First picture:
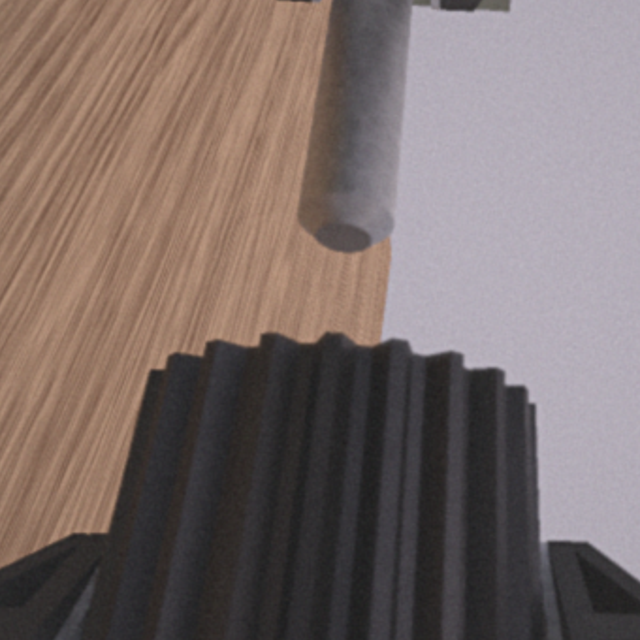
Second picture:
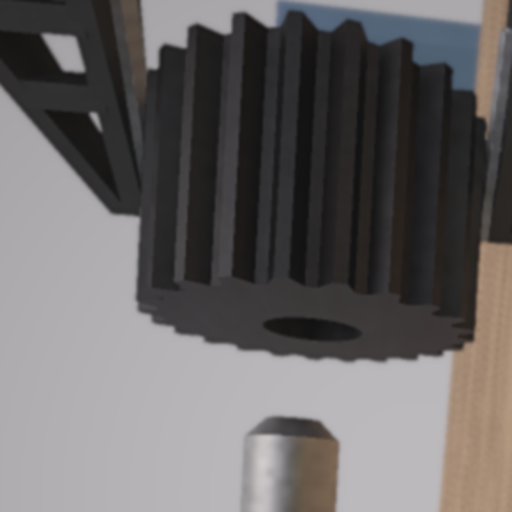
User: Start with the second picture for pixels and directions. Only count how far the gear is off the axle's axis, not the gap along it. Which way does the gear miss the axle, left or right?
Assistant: right

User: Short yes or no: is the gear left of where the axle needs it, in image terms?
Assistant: No

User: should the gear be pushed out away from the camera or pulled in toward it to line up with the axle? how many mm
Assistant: pulled in toward the camera, 12.9 mm

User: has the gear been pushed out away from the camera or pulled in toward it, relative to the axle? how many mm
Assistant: pushed out away from the camera, 12.9 mm
